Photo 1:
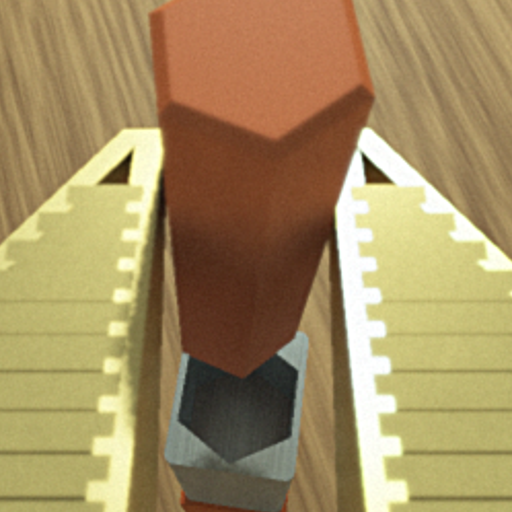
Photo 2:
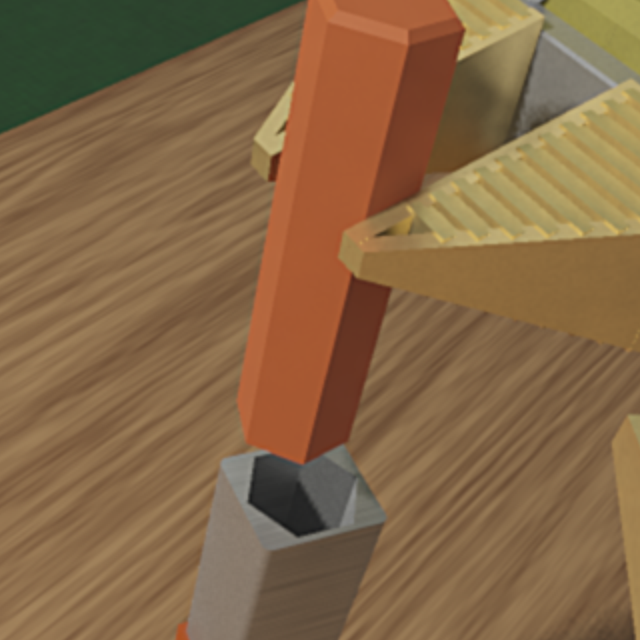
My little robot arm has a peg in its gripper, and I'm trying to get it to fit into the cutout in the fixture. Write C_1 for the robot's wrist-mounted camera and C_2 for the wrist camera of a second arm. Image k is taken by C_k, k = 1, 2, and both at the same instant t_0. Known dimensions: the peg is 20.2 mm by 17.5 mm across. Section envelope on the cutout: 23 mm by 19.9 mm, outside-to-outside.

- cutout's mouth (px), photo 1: (238, 395)
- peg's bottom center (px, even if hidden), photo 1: (234, 315)
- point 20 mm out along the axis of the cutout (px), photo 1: (237, 367)
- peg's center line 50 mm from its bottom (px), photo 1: (247, 179)
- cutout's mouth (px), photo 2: (303, 489)
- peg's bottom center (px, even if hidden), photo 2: (290, 425)
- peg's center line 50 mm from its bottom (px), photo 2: (349, 171)
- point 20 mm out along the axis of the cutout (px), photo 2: (324, 416)
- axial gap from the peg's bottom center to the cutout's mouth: 21.5 mm
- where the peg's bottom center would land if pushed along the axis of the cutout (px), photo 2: (269, 504)
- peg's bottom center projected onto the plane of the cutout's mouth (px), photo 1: (236, 351)
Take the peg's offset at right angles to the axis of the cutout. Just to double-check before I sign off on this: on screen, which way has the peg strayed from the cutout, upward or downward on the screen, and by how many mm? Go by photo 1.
Upward, 7.7 mm
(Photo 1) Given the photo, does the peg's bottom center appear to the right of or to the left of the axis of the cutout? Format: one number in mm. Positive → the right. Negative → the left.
-0.5
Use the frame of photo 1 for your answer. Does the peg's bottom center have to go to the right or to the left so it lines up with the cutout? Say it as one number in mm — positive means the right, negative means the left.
0.5
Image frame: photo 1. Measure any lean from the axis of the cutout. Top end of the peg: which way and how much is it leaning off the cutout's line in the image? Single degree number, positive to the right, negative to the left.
2°
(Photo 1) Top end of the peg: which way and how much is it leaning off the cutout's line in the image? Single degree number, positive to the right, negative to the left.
2°
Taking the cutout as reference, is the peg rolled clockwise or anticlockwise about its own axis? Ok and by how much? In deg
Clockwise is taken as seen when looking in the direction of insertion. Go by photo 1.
anticlockwise, 15 degrees
